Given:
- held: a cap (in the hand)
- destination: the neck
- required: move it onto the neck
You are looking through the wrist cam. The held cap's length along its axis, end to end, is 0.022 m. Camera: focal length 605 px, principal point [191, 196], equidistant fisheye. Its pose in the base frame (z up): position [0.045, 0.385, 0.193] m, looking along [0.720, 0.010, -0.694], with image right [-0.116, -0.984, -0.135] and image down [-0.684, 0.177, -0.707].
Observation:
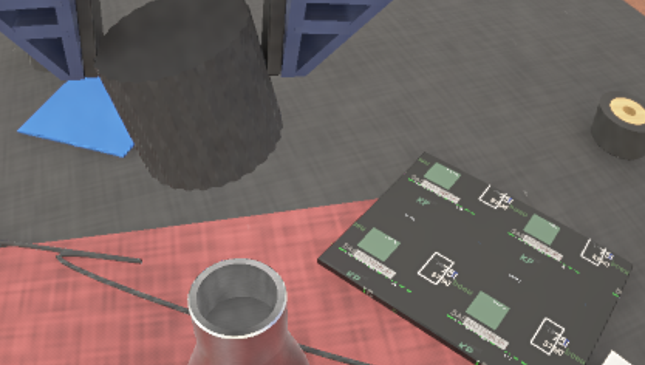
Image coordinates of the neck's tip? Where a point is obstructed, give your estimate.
[236, 295]
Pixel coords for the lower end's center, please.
[212, 136]
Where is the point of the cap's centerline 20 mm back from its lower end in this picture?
[172, 39]
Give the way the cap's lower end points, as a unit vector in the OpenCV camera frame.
[0.31, 0.66, 0.69]
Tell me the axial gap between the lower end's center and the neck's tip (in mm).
25.2 mm
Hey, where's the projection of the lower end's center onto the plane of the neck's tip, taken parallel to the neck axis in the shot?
[226, 236]
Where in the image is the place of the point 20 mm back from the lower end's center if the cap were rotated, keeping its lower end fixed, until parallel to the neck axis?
[196, 33]
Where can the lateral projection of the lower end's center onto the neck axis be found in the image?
[223, 196]
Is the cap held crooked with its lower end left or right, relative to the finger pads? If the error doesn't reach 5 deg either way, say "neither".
right
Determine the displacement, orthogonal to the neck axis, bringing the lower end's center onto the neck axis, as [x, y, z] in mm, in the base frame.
[-14.6, 0.4, 0.0]
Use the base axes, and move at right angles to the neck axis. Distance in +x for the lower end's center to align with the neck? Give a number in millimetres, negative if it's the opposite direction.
-14.6
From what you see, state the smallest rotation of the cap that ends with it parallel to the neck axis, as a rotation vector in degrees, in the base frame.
[10, 1, 0]
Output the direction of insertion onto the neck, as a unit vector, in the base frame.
[0.00, 0.00, -1.00]
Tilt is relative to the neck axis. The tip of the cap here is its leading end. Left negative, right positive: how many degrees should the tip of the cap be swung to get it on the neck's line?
-10°
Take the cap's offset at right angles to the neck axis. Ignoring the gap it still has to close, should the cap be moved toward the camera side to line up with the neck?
Yes
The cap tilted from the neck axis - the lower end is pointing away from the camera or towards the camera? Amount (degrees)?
away, 1 deg
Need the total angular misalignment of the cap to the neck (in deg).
10 deg
